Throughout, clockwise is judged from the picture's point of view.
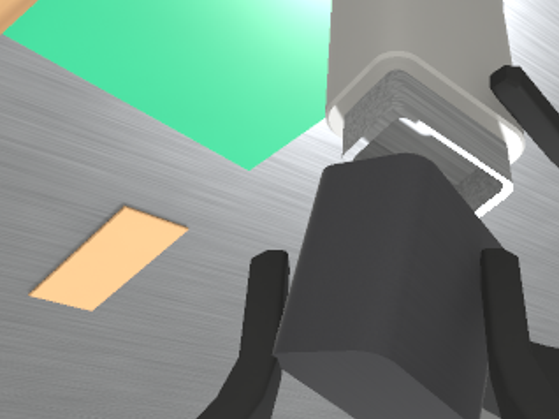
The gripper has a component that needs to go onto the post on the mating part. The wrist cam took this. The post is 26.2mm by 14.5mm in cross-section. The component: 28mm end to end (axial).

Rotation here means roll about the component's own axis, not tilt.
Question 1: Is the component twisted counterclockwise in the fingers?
yes
